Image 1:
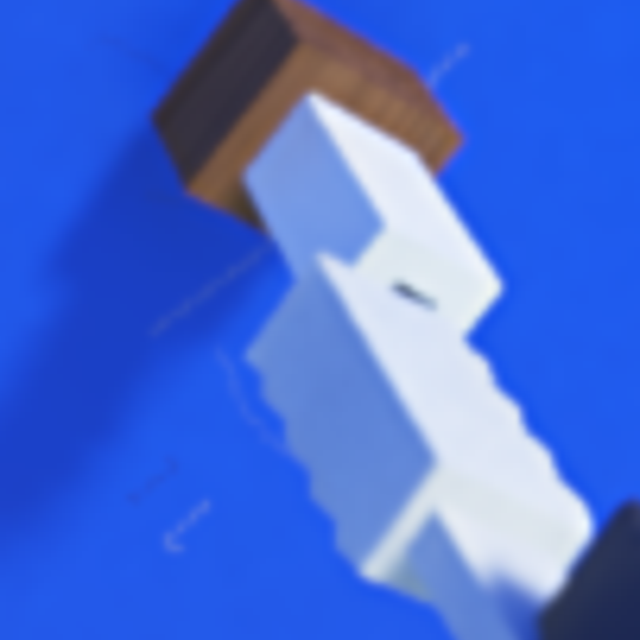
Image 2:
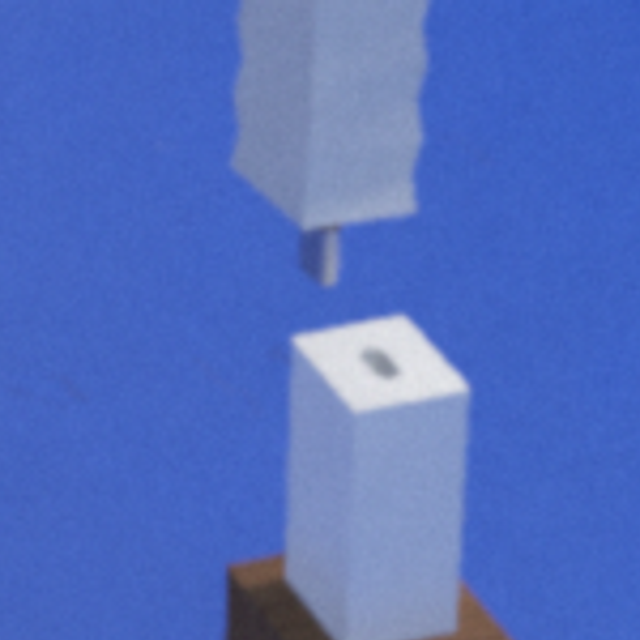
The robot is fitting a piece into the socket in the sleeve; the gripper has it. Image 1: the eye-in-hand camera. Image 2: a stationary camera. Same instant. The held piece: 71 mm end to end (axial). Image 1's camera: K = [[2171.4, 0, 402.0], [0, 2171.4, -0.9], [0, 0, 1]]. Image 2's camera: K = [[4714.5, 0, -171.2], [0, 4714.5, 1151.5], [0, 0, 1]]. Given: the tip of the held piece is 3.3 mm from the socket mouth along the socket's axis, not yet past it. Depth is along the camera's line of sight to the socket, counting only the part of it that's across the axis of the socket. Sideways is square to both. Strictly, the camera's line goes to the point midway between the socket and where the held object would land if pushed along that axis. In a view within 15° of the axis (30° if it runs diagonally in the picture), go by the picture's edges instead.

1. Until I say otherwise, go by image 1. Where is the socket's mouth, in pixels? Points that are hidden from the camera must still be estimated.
[409, 301]
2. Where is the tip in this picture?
[326, 295]
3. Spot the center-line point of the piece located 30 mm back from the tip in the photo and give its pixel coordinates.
[467, 535]
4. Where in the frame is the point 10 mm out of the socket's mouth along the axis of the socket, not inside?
[456, 378]
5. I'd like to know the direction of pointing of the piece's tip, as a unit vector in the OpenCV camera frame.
[-0.31, -0.36, 0.88]
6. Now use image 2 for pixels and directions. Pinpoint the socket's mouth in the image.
[379, 363]
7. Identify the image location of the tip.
[317, 274]
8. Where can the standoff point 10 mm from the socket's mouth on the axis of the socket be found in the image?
[384, 238]
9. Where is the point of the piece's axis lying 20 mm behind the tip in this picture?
[332, 11]
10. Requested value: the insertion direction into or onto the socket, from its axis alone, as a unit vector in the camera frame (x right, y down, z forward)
[0.04, 0.79, 0.62]
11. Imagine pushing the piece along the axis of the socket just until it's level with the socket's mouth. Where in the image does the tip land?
[316, 313]
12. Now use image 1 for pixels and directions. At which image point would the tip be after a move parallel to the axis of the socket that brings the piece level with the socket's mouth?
[313, 270]
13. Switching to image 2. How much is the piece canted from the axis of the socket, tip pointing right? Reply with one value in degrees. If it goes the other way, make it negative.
-1
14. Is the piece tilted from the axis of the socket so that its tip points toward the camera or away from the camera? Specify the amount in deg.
toward, 5°
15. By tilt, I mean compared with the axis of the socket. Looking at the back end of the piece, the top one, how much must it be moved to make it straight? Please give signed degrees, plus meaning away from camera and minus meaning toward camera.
-5°
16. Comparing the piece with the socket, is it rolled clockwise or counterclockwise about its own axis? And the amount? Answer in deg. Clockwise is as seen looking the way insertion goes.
Can't tell exactly from this view: probably between 23° clockwise and 9° counterclockwise. I'd look again from closer, or from another side.
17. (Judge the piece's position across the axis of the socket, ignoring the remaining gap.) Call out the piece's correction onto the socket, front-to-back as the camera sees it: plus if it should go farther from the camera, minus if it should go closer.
-7.3 mm
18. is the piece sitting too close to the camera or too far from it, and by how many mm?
too far from the camera, 7.3 mm
